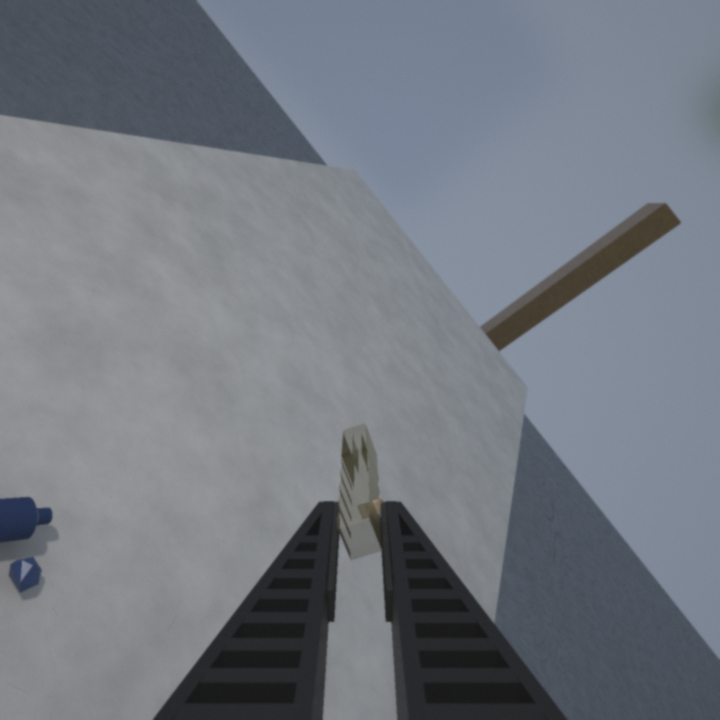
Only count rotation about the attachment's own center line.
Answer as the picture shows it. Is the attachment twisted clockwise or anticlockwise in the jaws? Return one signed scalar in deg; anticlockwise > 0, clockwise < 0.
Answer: 19
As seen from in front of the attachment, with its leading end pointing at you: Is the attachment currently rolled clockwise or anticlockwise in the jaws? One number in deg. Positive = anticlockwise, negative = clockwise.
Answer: -19
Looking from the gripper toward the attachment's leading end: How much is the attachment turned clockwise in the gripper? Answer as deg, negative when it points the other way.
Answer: -19
